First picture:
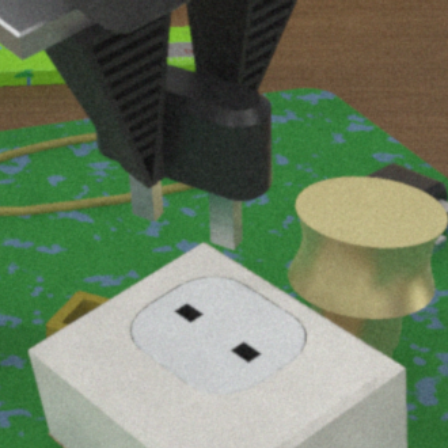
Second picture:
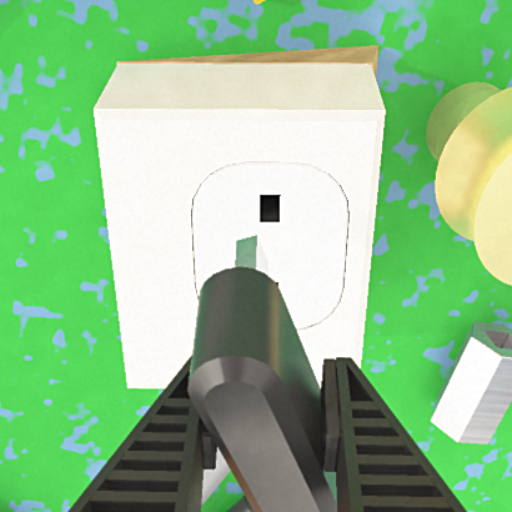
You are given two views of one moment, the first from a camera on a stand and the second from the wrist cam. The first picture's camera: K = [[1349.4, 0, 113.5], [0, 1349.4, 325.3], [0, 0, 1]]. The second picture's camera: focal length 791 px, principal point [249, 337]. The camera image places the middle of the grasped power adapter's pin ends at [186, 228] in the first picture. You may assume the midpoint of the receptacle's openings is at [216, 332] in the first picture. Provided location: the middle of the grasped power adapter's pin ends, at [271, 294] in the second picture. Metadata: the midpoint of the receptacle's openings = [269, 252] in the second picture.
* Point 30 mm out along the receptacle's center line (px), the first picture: [203, 237]
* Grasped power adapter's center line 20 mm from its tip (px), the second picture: [271, 366]
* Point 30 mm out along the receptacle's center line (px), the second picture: [268, 328]
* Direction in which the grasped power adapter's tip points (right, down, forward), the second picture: [0.02, -0.66, 0.75]
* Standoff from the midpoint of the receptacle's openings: 28.8 mm
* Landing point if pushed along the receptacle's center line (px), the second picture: [272, 224]
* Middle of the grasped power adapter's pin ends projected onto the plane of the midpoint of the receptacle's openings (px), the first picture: [200, 318]

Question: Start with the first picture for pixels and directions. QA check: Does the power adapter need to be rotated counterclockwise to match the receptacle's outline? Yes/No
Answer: No

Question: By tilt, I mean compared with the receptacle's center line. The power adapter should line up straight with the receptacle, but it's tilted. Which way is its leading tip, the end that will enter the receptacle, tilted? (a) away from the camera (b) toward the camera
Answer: a

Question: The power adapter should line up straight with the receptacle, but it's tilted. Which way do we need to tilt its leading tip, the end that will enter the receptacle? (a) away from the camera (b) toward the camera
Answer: b

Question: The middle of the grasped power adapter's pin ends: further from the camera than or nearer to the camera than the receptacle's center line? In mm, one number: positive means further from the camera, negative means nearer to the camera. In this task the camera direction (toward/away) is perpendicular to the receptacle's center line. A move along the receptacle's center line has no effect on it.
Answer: 6.1

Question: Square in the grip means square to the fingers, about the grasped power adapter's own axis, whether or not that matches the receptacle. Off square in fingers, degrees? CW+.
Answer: -18.8°

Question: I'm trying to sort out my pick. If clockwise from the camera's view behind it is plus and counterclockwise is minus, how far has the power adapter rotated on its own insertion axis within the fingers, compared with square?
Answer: -18.8°
